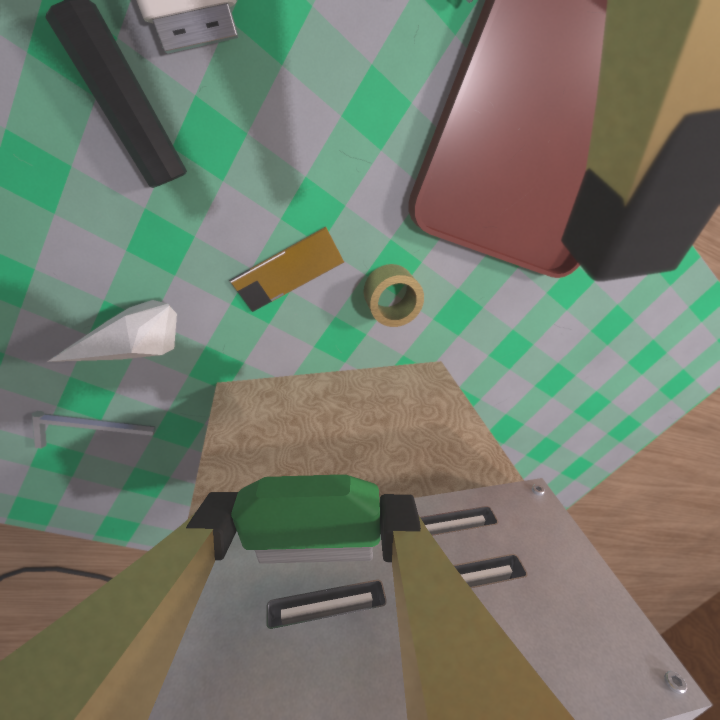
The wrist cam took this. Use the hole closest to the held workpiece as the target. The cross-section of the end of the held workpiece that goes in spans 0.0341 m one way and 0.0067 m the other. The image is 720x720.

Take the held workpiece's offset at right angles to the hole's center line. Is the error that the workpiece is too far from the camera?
Yes
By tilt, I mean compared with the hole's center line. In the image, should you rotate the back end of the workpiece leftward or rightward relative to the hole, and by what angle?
Rightward, 3°
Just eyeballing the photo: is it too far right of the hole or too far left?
It's too far left.
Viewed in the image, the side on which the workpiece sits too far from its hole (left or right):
Left
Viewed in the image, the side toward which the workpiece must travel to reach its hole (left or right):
Right
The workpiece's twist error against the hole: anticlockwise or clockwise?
The twist error is clockwise.
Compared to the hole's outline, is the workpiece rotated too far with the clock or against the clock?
with
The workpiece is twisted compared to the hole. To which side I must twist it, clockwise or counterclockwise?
Counterclockwise
